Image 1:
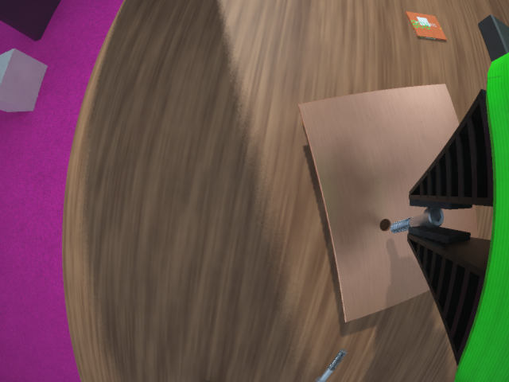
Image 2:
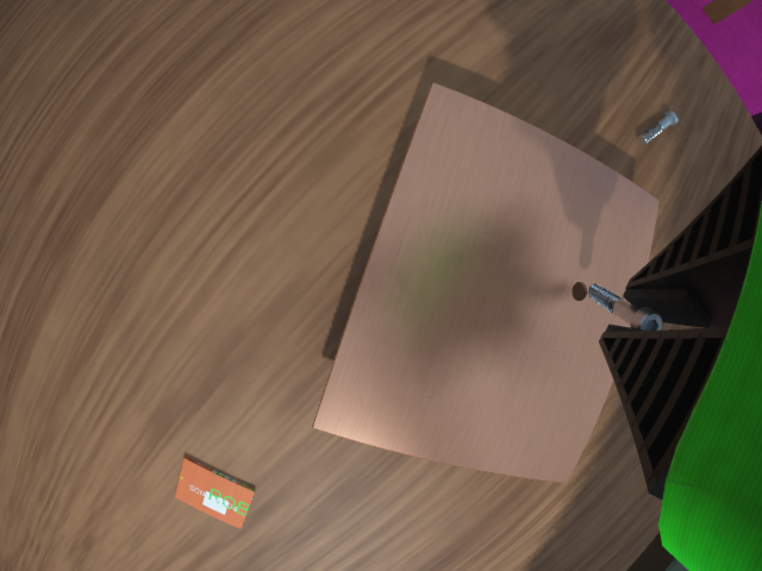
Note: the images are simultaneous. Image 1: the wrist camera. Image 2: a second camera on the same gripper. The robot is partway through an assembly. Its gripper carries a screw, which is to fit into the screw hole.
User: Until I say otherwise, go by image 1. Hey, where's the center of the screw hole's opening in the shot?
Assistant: [385, 225]

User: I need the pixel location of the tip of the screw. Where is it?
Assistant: [394, 228]

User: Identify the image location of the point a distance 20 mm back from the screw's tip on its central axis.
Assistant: [417, 221]

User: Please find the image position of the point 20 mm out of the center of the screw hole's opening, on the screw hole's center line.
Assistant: [405, 231]

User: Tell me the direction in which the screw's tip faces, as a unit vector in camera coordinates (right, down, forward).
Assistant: [0.05, 0.26, 0.96]

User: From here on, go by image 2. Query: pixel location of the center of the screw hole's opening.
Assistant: [579, 291]

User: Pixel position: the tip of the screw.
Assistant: [594, 291]

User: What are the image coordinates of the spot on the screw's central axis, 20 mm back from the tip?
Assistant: [625, 311]

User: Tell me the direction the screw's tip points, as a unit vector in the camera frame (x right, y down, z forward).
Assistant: [0.10, -0.25, 0.96]

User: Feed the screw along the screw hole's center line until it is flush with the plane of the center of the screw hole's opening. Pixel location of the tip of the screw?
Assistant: [578, 289]

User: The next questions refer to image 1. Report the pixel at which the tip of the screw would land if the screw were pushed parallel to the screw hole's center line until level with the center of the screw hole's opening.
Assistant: [386, 225]

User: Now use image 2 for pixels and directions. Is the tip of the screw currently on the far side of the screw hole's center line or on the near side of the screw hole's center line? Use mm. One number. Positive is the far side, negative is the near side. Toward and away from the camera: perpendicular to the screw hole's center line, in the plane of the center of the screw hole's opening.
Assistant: 0

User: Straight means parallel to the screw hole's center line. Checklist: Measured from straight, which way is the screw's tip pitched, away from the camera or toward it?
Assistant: The tip is pitched 8.5° away from the camera.

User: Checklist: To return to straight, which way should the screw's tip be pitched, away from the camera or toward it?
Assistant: The tip should be pitched 8.5° toward the camera.

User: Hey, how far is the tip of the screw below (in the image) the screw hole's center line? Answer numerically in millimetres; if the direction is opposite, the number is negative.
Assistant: 0

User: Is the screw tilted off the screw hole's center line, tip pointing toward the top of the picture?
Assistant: Yes

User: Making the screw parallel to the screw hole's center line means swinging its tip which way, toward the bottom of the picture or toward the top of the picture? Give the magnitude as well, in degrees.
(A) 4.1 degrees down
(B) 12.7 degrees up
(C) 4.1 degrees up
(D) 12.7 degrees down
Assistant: D
